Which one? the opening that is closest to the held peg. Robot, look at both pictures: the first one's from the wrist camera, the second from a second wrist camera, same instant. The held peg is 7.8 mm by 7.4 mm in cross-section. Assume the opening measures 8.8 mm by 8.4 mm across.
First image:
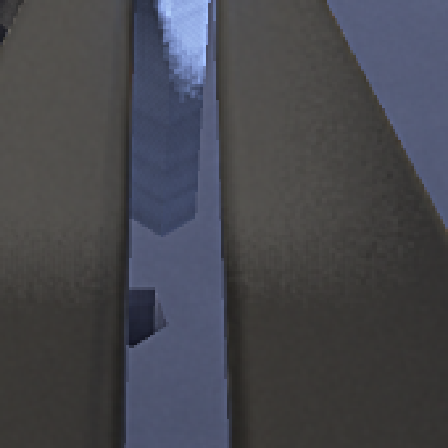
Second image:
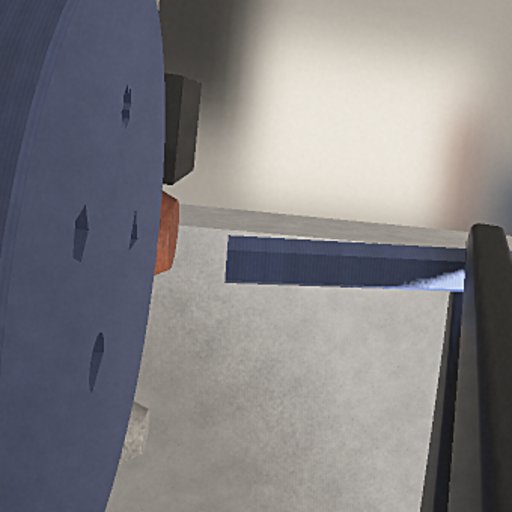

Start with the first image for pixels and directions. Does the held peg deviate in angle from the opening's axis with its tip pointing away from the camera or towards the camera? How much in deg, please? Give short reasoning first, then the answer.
Tip at [162, 209]
30 mm back along its center line: [170, 12]
If it were straight, that would be at [165, 24]
The difference has a component of 12.5 px away from the camera
At about 6.71 px/mm, that's 12.5 / 6.71 = 1.9 mm
Its tail end leans asin(1.9 / 30) = 4° that way, so its tip points towards the camera
=> 4° towards
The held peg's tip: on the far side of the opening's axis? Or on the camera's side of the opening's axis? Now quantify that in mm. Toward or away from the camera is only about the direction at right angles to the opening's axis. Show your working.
The first image: tip at [162, 209], opening at [133, 314]
The second image: tip at [226, 260], opening at [80, 234]
Let g be the gap along the axis, d the offset away from the first image's camera, and s the offset to the right in the first image
s ≈ 3.4 mm
In the first image it looks 11.6 mm out along the axis: 0.56 g + 0.83 d - 0.01 s = 11.6
In the second image it looks 20.6 mm out along the axis: 0.98 g + 0.14 d + 0.15 s = 20.6
Solving: g = 20.5 mm, d = 0.2 mm
=> 0.2 mm to the far side
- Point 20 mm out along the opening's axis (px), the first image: [133, 213]
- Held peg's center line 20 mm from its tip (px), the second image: [352, 266]
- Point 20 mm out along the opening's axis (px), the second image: [223, 246]
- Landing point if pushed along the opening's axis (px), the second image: [83, 249]
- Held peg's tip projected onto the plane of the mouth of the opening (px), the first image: [159, 313]
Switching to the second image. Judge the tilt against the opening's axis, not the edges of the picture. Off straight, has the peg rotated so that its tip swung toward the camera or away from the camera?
Toward the camera
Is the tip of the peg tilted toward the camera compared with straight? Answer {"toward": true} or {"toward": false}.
{"toward": true}
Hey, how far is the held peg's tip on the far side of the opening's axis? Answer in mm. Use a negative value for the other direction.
2.6
